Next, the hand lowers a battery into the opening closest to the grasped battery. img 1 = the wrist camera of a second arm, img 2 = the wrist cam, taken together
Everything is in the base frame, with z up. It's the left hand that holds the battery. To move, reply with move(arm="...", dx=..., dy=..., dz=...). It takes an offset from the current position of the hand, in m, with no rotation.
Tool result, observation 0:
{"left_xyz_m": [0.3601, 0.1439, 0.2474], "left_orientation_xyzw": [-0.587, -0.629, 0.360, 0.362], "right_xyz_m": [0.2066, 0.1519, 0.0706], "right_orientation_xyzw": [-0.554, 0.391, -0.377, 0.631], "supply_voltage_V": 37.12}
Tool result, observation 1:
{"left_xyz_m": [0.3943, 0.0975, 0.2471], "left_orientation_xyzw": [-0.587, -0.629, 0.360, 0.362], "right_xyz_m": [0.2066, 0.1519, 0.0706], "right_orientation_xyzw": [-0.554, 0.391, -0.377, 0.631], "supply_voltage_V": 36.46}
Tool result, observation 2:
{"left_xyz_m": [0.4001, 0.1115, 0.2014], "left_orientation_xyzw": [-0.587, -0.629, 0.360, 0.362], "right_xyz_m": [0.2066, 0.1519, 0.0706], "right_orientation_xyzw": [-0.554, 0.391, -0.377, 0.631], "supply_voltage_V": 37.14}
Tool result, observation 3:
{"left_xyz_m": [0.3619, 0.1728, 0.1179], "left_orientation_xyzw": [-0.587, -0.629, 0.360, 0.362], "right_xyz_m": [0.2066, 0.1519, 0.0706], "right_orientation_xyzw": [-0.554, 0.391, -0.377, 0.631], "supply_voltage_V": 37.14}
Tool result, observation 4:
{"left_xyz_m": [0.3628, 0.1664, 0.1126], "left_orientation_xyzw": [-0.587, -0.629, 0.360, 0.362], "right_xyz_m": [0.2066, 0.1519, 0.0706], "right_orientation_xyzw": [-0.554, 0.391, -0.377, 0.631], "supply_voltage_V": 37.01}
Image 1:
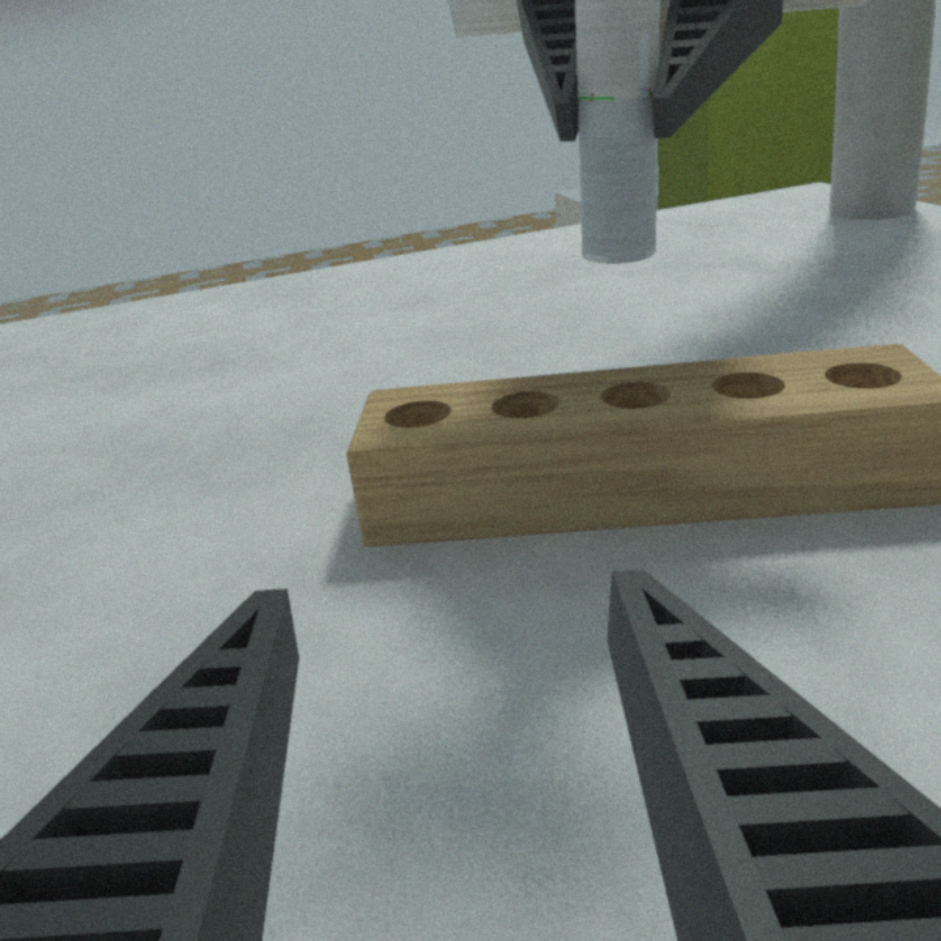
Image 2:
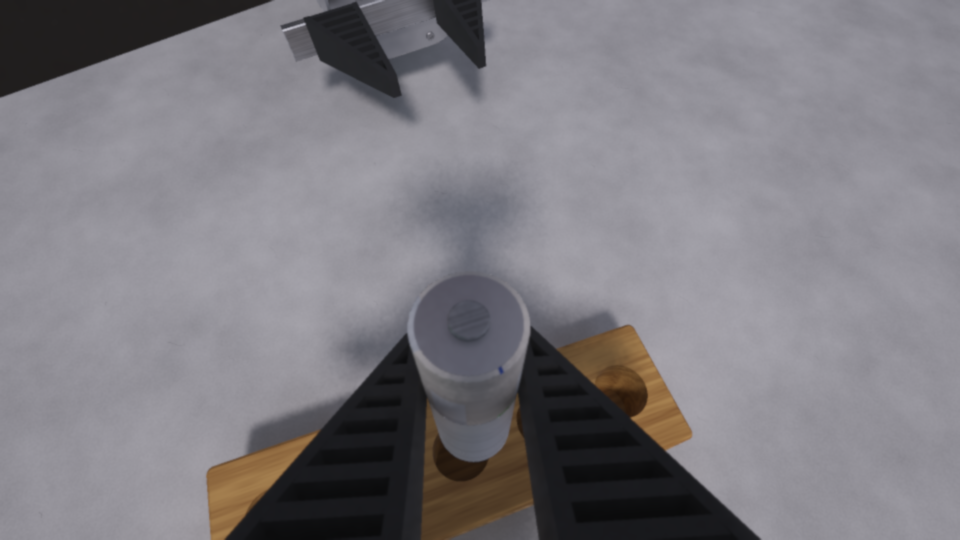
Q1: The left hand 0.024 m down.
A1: move(arm="left", dx=0.0000, dy=0.0000, dz=-0.0240)
